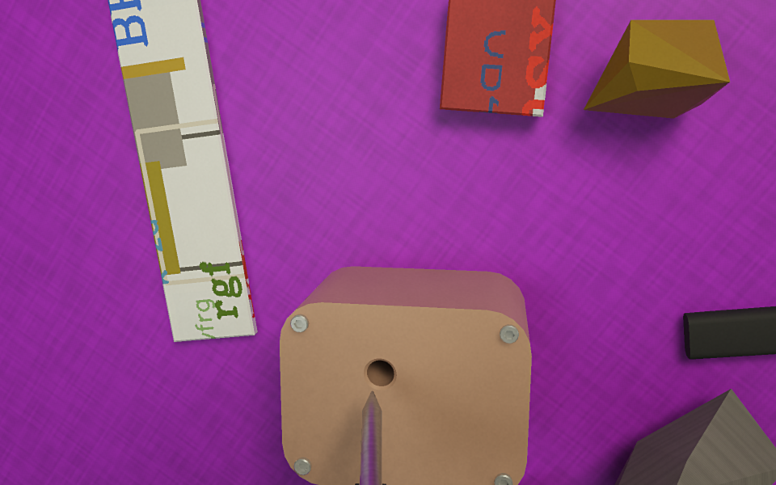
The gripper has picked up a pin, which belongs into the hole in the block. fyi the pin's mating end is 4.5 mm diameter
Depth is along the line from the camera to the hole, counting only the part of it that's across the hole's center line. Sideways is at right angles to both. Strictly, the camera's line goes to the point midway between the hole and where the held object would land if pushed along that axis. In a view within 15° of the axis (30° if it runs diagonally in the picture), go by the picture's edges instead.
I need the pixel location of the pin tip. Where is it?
[372, 392]
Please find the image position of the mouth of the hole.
[380, 374]
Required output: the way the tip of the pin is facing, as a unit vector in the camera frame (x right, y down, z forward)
[-0.01, -0.48, 0.87]
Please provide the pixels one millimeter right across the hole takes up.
4.0
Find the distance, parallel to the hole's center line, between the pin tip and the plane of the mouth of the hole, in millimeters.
10.6 mm
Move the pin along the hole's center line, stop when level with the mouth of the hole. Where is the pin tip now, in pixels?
[379, 375]
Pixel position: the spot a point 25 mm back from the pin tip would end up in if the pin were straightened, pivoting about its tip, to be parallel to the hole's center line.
[351, 441]
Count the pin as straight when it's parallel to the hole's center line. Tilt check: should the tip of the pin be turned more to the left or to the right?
right
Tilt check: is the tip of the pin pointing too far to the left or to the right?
left
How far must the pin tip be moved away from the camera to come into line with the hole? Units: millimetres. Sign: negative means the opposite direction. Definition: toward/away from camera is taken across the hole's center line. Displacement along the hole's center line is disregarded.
-0.2
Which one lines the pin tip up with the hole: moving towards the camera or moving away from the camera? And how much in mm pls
Towards, 0.2 mm
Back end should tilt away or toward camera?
toward
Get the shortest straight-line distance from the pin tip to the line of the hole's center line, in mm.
0.2 mm
